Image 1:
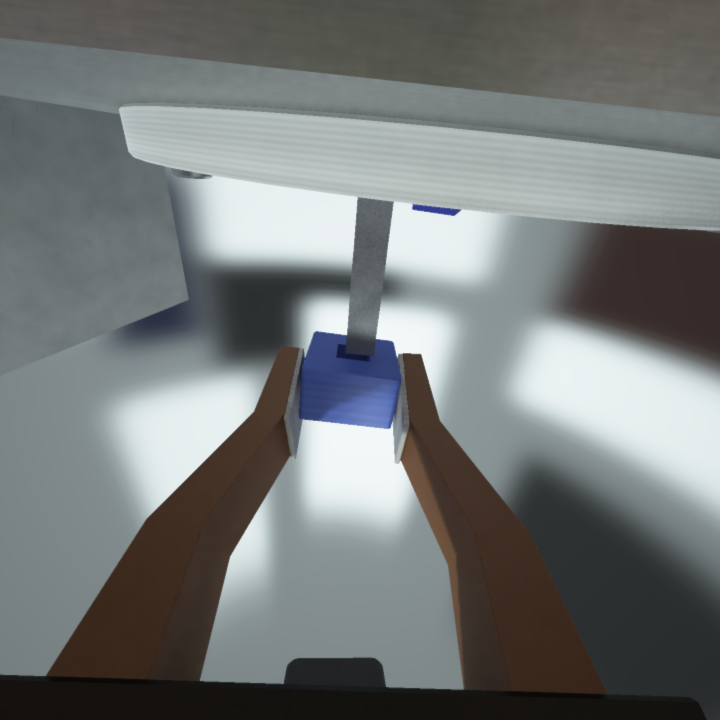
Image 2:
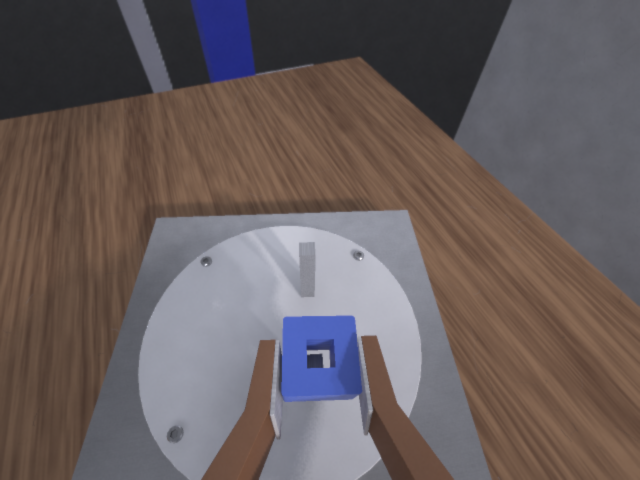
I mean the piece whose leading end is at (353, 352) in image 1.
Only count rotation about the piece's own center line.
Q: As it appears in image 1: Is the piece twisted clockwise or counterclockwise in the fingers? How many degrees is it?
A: 0°
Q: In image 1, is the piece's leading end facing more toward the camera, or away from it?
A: Toward
